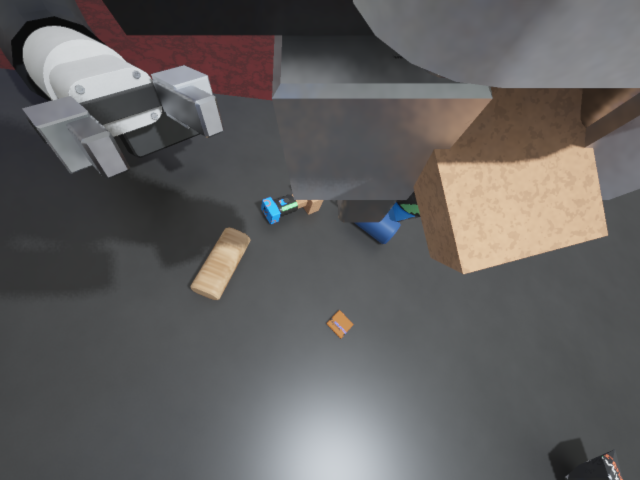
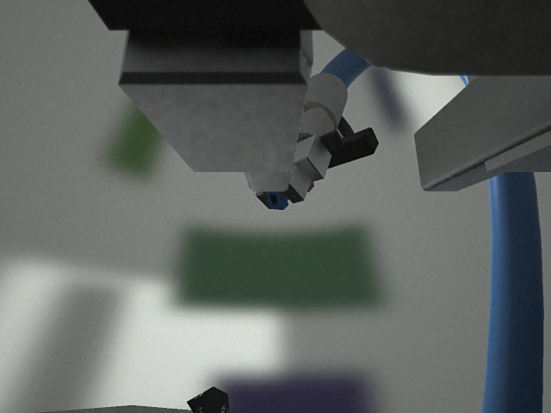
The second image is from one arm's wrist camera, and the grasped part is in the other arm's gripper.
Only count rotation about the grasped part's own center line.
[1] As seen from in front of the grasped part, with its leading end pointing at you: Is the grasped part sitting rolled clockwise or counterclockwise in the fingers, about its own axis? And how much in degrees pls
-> 16 degrees clockwise
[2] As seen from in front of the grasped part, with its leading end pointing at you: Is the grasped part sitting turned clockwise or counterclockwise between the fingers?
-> Clockwise
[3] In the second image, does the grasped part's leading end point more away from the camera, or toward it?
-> Toward
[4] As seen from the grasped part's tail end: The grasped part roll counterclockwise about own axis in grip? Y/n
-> Yes
